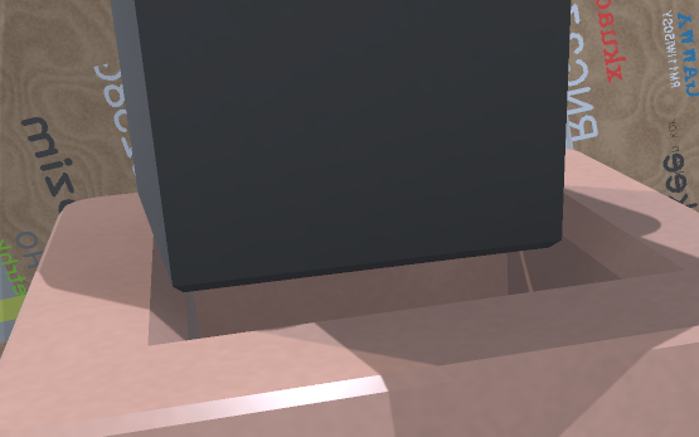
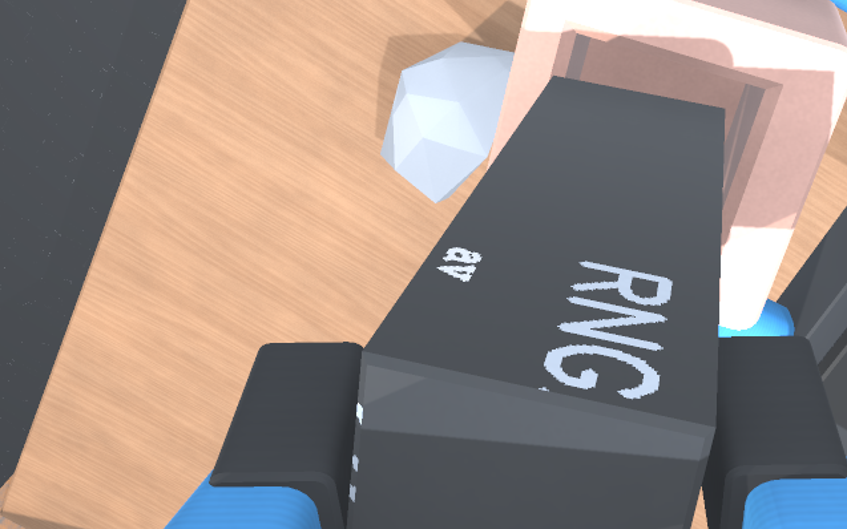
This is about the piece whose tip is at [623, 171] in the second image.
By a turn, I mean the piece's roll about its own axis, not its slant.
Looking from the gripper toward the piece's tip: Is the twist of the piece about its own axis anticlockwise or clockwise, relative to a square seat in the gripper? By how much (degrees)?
Clockwise, 10°
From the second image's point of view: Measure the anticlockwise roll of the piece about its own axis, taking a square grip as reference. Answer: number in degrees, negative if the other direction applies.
-10
